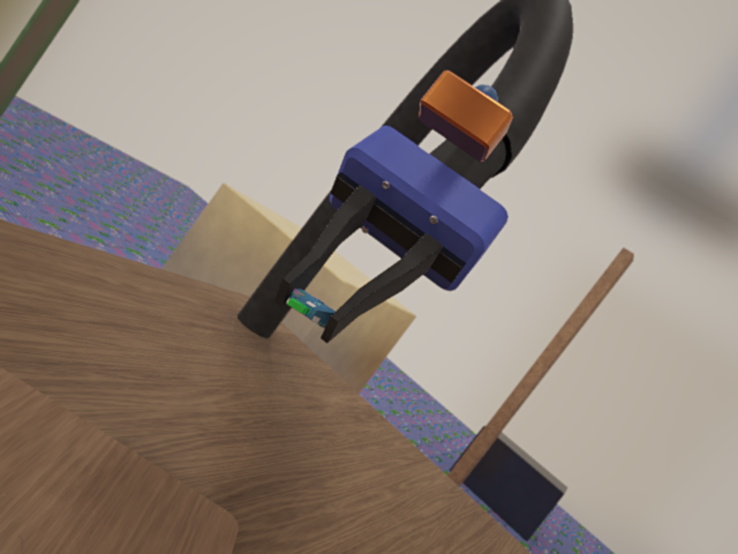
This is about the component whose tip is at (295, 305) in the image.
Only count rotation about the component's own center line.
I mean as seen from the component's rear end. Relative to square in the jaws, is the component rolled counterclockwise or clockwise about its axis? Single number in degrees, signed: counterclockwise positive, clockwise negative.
-5.7
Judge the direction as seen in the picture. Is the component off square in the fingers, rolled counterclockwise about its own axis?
yes
